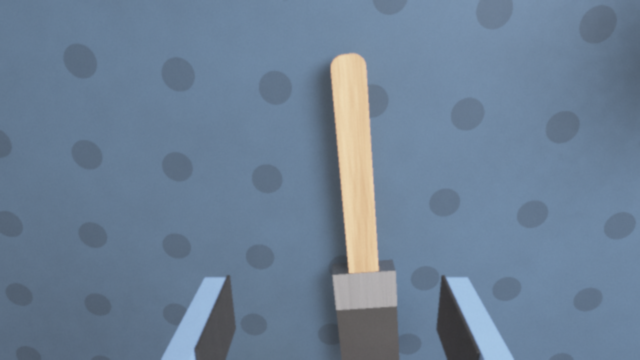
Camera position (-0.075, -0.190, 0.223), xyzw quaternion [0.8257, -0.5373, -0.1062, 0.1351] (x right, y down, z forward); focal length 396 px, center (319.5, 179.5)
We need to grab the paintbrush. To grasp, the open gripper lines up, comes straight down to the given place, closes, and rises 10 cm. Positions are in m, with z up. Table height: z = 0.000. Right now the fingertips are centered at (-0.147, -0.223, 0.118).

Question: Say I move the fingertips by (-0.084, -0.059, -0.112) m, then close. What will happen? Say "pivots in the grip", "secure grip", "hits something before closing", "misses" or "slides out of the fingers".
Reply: secure grip

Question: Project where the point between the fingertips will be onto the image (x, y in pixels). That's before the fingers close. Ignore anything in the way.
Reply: (363, 323)

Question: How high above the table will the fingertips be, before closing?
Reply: 0.006 m
